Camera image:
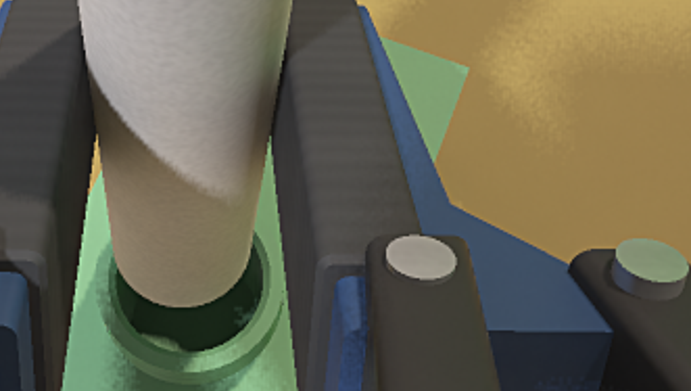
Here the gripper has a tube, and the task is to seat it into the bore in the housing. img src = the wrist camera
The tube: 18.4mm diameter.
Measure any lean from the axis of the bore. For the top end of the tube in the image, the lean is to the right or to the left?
right
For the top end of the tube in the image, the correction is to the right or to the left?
left
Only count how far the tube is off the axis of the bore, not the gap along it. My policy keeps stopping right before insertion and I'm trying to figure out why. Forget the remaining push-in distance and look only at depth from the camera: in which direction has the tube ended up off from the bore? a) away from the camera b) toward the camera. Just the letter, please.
a
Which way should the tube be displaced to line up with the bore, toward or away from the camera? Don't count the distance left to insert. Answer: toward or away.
toward
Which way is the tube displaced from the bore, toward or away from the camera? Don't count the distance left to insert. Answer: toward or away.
away
